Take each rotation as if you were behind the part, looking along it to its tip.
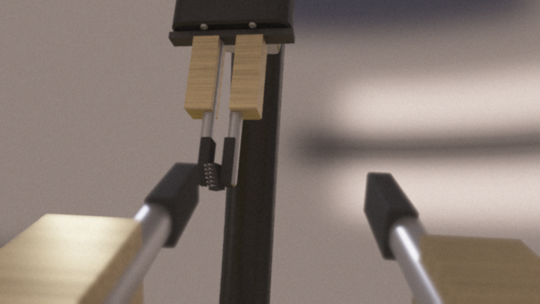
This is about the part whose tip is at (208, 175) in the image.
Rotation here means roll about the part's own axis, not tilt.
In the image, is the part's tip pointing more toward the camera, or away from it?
Toward

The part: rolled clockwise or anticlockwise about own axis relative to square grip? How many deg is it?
11° clockwise

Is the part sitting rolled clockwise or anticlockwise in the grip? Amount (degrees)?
11° clockwise
